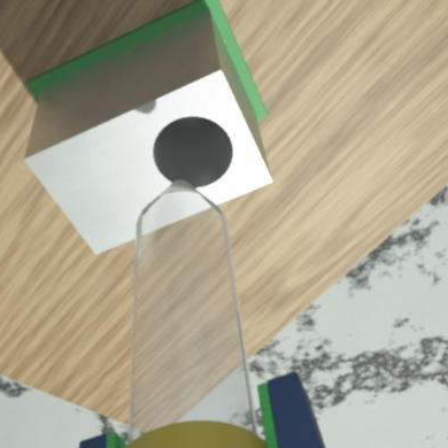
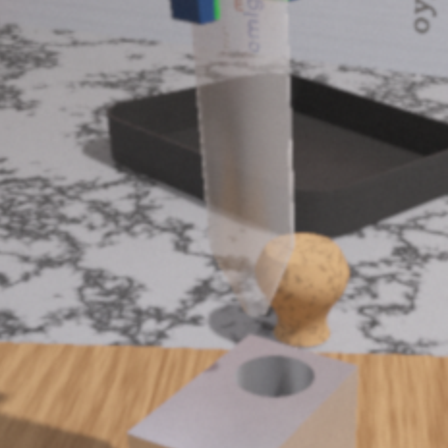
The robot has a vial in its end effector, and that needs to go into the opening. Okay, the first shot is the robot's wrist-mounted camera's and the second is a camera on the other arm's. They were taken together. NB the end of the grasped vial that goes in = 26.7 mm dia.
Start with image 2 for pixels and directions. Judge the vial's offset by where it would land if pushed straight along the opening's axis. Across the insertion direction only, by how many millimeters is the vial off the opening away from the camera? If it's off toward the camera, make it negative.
-1.1 mm

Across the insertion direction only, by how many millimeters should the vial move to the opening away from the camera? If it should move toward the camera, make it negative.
+1.1 mm

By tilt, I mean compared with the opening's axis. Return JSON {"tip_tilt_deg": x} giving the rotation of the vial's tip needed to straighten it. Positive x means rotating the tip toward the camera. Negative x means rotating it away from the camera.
{"tip_tilt_deg": -2}

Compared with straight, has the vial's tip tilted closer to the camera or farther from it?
Closer to the camera.

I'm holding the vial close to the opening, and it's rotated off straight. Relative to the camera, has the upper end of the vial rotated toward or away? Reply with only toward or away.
away

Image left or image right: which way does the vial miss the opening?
Image left
